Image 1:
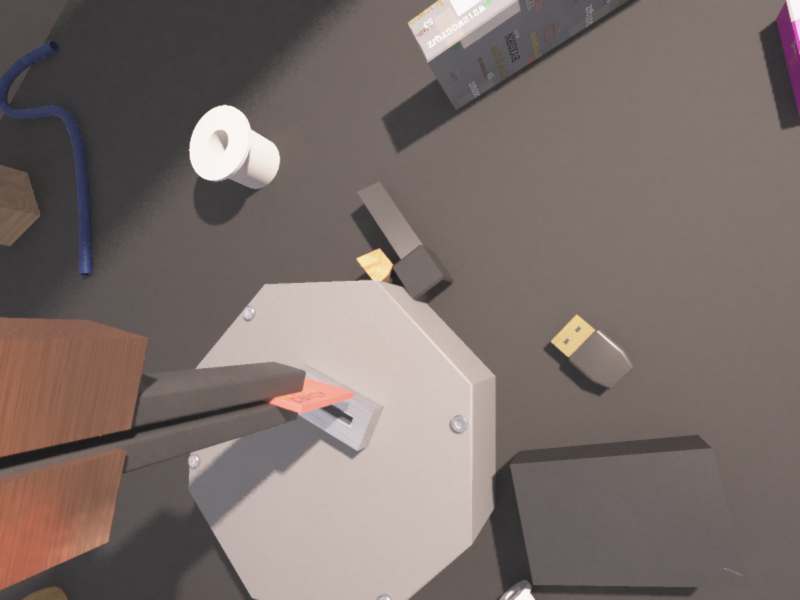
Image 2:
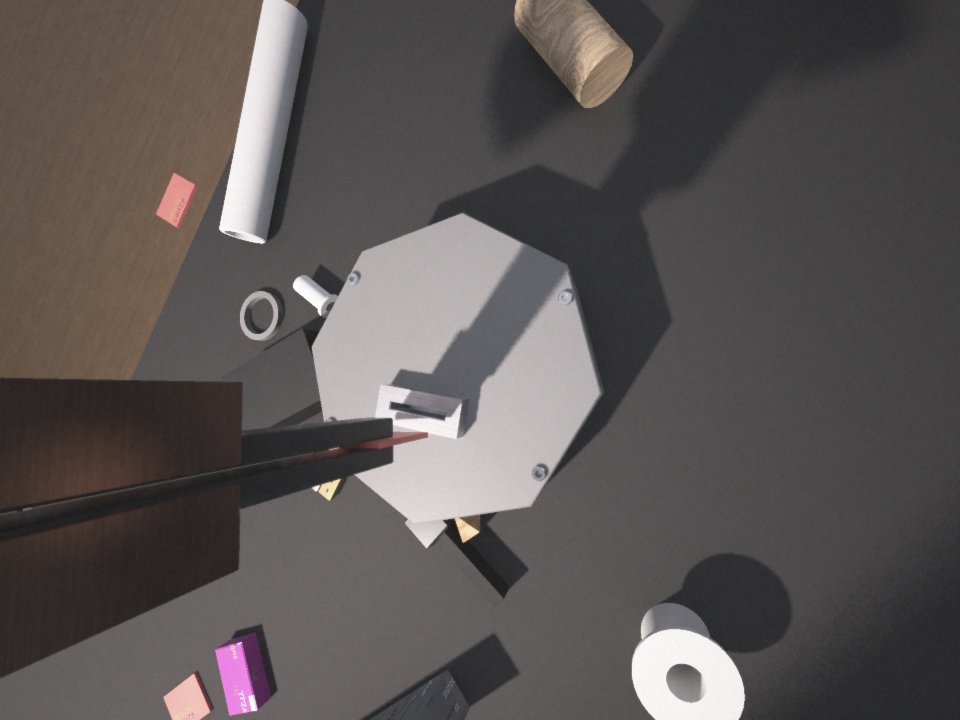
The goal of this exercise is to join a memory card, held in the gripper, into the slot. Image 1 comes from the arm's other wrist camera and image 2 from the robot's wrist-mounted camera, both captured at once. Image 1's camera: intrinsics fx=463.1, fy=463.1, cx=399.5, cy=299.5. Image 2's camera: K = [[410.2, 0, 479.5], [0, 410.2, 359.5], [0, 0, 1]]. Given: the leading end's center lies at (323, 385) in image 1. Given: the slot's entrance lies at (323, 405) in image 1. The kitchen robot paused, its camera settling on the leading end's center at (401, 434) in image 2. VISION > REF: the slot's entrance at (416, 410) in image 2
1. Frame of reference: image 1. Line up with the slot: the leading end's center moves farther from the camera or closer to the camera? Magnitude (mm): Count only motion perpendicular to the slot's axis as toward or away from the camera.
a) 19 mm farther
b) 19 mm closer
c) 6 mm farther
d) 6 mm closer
c
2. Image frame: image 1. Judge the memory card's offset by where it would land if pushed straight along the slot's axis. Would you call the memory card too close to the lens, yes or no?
Yes
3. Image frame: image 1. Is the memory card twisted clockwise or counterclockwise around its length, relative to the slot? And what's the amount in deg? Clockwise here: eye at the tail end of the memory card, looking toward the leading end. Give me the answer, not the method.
Counterclockwise, 11°
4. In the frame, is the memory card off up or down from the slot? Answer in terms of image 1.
up
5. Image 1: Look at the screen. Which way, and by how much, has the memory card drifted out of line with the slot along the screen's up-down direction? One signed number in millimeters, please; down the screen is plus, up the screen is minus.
-7 mm
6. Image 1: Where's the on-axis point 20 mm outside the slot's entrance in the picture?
(289, 413)
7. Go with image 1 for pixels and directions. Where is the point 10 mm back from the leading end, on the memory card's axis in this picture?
(307, 389)
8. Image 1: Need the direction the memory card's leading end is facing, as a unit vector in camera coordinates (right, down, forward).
[0.35, 0.07, 0.93]
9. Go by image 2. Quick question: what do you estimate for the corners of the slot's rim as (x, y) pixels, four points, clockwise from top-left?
(390, 401), (445, 412), (444, 420), (389, 409)
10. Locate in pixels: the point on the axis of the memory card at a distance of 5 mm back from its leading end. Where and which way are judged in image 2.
(393, 435)
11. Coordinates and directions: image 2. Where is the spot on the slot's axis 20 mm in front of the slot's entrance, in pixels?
(391, 413)
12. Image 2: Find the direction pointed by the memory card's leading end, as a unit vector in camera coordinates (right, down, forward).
[0.35, 0.07, 0.93]
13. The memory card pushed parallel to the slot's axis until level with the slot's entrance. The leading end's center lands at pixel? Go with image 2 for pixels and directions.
(410, 432)
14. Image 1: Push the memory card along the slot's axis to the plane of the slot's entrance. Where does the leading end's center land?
(335, 383)
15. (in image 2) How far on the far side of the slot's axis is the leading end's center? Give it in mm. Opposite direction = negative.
4
